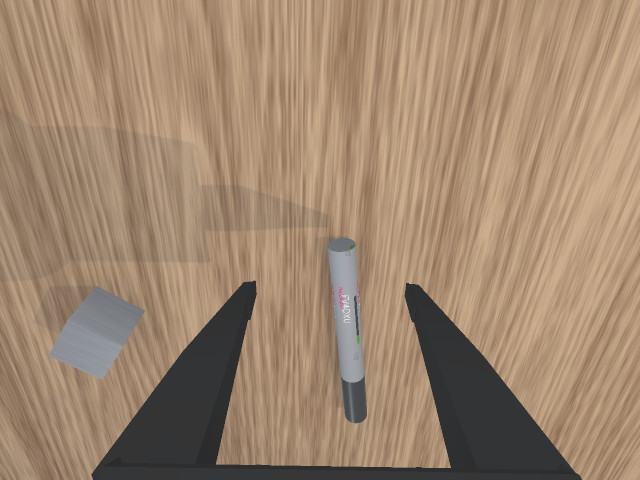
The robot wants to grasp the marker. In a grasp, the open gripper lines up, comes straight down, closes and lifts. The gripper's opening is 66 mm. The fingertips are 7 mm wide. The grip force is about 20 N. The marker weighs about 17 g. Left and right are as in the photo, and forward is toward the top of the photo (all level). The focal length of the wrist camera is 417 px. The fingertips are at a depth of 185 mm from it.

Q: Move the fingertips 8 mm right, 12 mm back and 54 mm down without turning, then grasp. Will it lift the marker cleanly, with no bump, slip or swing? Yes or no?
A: Yes

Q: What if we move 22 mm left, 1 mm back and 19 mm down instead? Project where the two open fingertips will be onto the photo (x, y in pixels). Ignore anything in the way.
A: (216, 266) and (352, 268)

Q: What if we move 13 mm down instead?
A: (260, 270) and (400, 272)

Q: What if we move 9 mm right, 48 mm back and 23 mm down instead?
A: (284, 336) and (405, 338)

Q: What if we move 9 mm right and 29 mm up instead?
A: (269, 330) and (441, 333)
